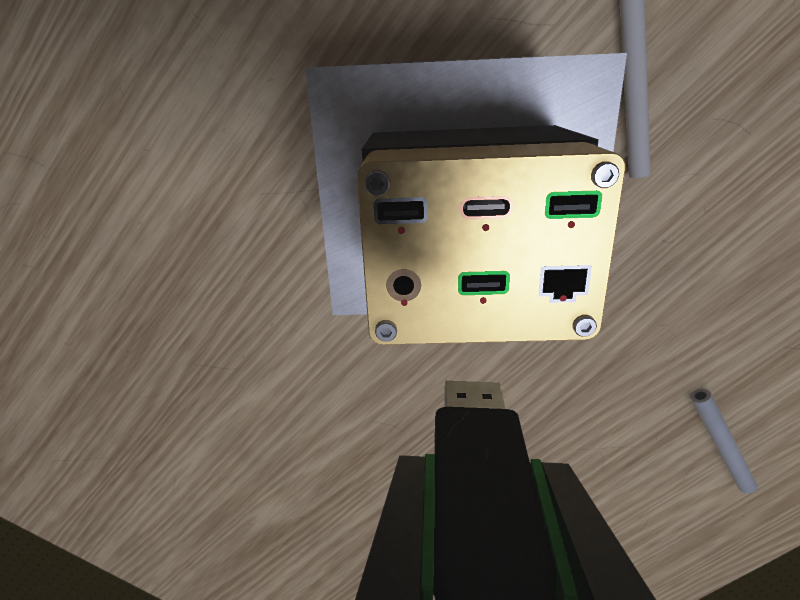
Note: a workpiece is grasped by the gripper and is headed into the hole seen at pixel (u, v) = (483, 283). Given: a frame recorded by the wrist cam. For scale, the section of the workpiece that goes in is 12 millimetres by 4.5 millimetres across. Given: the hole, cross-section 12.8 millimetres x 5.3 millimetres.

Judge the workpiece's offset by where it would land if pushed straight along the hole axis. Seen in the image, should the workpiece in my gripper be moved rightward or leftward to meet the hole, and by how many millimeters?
Rightward, 9.7 mm

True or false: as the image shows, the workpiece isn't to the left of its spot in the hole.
False

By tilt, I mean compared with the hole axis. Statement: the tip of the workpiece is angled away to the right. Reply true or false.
true

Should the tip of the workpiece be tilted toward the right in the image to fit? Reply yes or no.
no

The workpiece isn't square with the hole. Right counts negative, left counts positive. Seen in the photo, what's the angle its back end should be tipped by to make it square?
-3°

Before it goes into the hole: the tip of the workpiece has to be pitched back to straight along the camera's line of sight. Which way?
Toward the lens

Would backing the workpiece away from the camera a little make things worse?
Yes
